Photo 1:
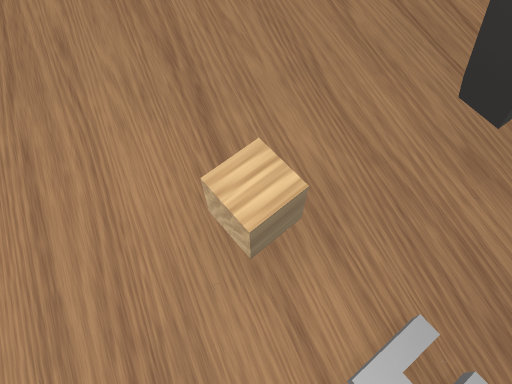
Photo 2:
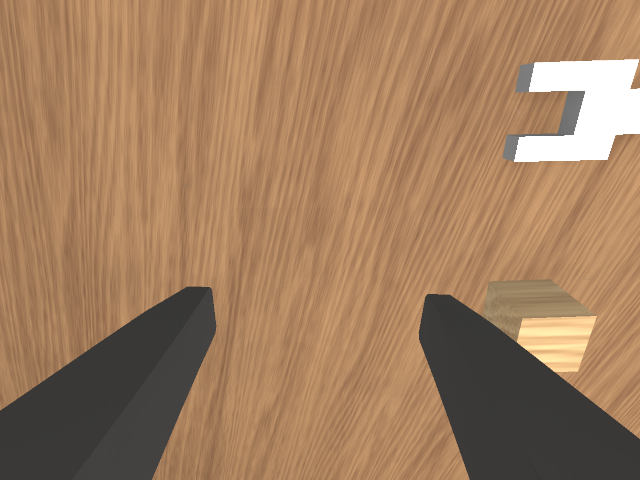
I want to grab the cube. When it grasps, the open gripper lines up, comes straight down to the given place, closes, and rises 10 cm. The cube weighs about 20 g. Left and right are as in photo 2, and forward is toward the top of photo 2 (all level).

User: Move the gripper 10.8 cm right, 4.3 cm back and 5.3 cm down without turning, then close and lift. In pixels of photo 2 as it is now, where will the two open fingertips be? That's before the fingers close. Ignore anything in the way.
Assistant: (465, 319) and (593, 323)

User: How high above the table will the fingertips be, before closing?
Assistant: 1.3 cm

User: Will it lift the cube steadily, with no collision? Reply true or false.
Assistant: true

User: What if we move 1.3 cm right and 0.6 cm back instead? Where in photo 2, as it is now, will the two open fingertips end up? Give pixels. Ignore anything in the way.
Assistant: (256, 323) and (460, 330)

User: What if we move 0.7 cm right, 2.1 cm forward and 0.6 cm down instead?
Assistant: (235, 239) and (448, 246)

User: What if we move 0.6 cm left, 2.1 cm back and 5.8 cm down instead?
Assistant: (242, 274) and (372, 278)

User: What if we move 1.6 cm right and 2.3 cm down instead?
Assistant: (274, 273) and (446, 278)
